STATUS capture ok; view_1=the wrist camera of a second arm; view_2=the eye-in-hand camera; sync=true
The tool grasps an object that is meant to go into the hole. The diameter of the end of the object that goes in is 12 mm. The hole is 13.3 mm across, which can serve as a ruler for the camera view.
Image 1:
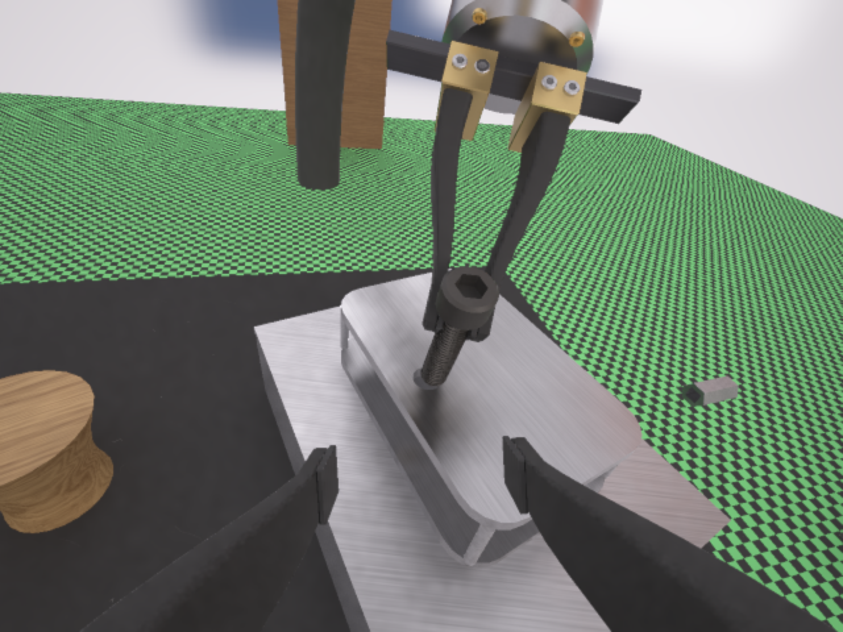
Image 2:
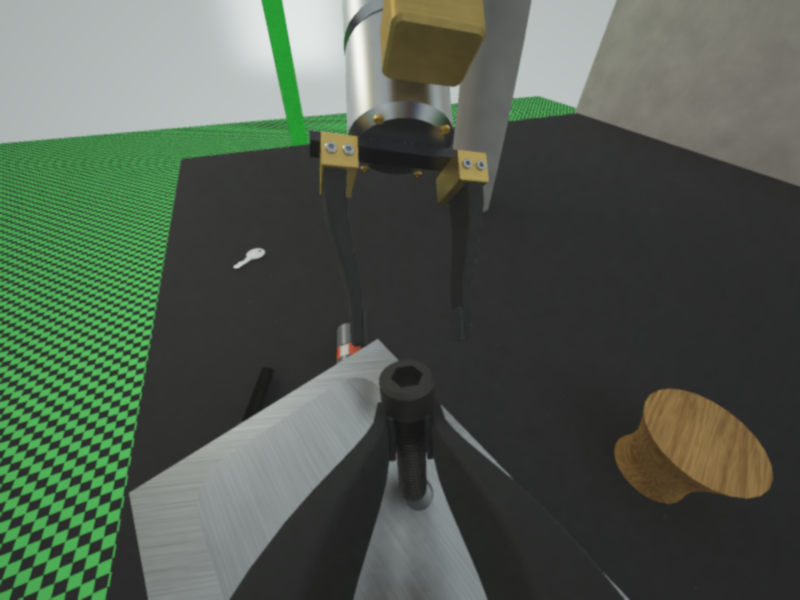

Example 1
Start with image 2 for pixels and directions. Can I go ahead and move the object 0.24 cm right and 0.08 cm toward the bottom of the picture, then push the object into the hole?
No. Tilt the object's back end 4° right and 16° toward the bottom of the picture, pivoting on its tip. Then make that move, and push it straight in.
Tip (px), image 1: (433, 374)
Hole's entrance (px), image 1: (427, 378)
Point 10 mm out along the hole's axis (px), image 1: (430, 363)
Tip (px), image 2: (413, 488)
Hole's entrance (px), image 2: (418, 492)
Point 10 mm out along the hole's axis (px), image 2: (419, 486)
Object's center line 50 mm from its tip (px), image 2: (408, 406)
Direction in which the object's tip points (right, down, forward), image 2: [0.05, 0.87, 0.49]
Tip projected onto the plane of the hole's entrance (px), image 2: (412, 490)
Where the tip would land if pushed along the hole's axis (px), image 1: (432, 380)
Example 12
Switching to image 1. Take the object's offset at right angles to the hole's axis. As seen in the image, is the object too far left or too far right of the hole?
Too far right
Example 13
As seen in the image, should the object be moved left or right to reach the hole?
Left
